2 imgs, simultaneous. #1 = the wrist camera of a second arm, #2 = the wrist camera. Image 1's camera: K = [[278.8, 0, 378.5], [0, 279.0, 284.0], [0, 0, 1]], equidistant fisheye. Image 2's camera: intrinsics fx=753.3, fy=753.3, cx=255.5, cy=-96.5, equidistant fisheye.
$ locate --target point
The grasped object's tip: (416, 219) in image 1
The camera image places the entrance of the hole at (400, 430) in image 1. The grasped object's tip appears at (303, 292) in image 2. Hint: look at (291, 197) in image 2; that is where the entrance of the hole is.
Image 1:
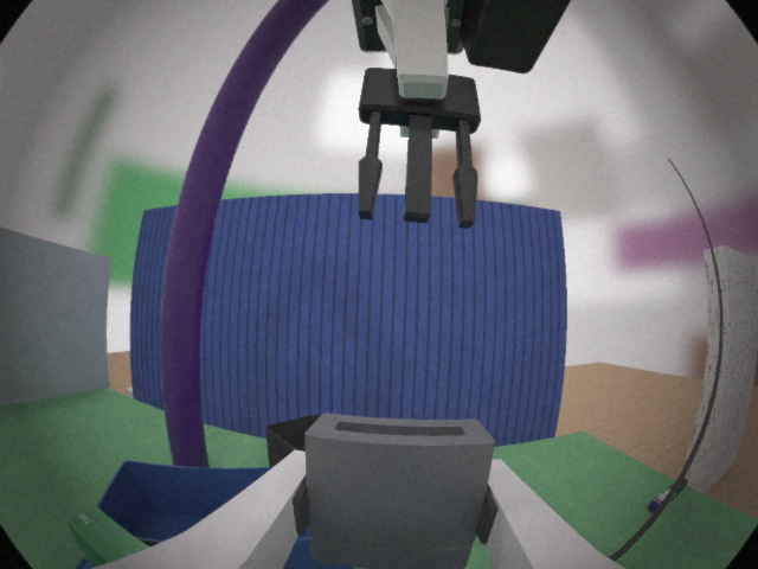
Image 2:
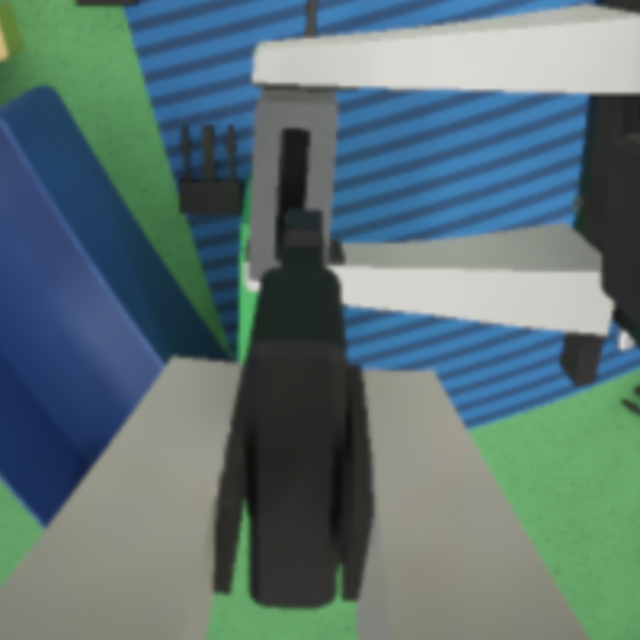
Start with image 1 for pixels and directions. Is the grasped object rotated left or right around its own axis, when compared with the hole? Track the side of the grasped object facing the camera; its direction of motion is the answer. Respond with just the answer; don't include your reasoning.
right
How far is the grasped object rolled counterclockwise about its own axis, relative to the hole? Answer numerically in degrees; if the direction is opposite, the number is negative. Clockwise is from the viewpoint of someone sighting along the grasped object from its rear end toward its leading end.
3
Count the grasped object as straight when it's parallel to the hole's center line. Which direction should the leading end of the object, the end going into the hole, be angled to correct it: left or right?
right
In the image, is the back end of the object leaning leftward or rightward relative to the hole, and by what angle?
Rightward, 2°
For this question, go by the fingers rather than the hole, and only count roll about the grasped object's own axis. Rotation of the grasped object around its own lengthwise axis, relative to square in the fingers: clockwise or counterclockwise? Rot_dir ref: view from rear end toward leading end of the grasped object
counterclockwise
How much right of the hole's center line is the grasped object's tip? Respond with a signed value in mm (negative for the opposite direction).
1.7
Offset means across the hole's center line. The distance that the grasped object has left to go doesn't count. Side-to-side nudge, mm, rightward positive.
-1.7 mm
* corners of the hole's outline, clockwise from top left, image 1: (339, 421), (461, 426), (467, 435), (333, 429)
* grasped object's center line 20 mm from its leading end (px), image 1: (419, 143)
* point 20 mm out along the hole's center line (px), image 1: (405, 339)
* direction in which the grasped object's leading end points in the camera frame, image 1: [-0.08, 0.99, -0.14]
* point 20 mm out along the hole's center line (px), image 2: (287, 235)
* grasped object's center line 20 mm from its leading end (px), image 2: (301, 362)
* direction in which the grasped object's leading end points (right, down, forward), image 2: [0.07, 0.09, 0.99]
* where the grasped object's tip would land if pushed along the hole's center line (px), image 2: (308, 190)
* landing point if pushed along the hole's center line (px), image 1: (408, 435)
